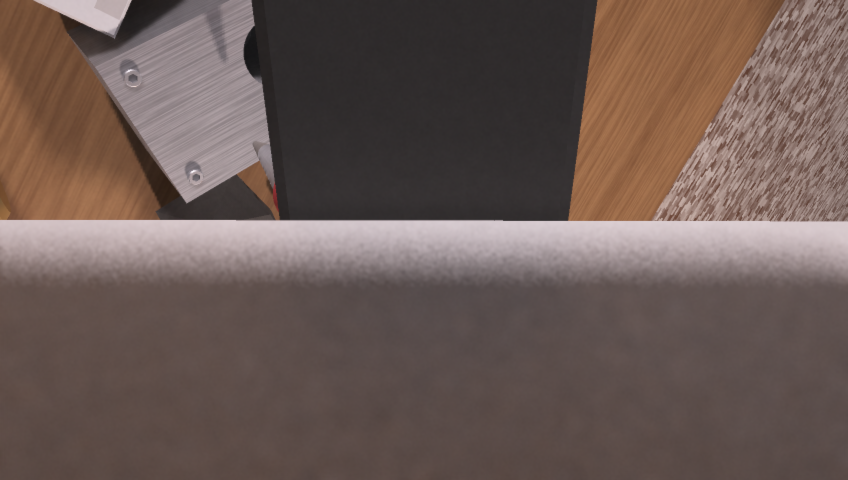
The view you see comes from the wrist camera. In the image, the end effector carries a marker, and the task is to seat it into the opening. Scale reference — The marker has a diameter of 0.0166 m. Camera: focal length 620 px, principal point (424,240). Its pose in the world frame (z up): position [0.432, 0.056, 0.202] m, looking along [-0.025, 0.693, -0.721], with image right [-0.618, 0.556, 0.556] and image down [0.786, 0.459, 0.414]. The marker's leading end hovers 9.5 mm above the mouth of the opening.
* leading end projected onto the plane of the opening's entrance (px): (242,133)

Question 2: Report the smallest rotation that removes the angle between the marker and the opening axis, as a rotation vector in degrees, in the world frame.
[0, 0, 0]
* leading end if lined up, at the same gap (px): (292,60)
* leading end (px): (255,144)

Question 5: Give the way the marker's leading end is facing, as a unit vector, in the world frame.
[0.00, 0.00, -1.00]

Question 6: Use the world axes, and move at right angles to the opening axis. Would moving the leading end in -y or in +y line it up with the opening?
-y

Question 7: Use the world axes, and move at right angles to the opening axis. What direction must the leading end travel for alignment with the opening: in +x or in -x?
-x
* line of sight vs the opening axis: 24 deg

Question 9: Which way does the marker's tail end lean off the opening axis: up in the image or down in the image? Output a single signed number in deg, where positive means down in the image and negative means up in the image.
0
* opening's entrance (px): (277,52)

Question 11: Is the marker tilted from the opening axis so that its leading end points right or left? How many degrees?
0 deg

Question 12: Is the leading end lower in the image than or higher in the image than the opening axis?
lower

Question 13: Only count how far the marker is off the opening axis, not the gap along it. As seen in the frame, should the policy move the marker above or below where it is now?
Above
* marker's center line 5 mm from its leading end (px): (263,150)
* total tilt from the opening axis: 0 deg
